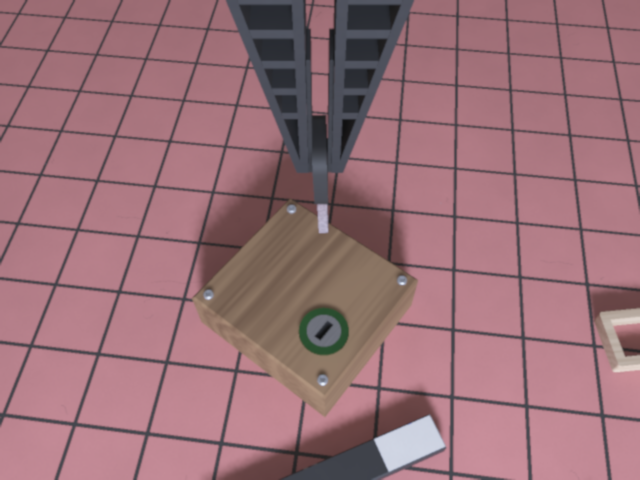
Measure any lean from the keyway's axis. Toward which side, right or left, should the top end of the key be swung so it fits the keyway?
right
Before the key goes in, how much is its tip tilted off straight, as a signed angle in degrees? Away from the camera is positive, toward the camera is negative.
-5°
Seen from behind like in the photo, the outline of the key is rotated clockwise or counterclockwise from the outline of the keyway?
counterclockwise
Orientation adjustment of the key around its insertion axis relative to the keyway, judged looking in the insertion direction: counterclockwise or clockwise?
clockwise
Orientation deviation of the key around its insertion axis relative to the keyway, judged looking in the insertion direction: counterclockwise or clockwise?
counterclockwise
